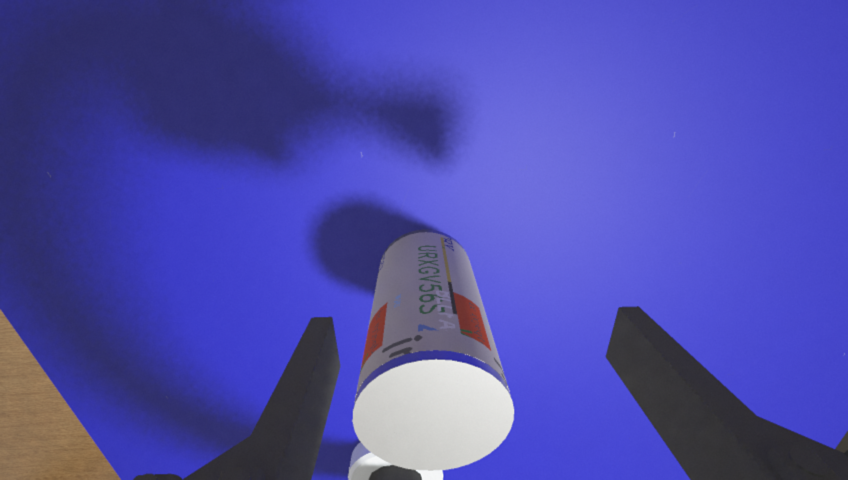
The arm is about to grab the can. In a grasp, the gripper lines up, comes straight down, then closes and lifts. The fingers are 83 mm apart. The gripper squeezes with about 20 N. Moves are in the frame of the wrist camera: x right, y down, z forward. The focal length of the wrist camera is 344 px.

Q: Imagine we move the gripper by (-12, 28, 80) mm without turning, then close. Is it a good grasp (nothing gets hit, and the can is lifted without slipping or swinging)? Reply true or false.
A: true

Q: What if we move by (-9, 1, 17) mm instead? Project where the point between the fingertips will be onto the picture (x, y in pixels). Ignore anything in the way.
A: (440, 326)

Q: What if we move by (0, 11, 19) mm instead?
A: (467, 355)
